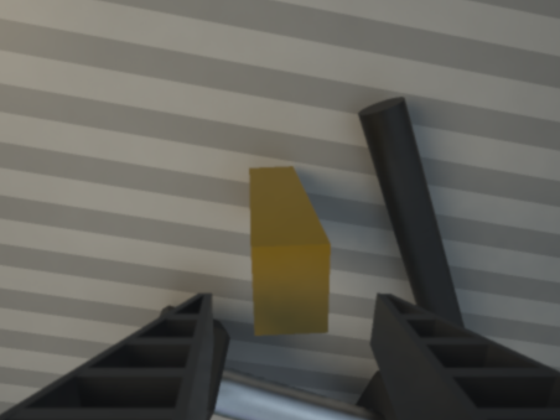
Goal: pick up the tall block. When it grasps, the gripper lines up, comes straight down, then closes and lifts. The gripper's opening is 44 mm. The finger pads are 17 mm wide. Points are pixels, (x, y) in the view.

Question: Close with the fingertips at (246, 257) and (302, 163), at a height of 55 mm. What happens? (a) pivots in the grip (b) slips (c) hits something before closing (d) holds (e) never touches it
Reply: c
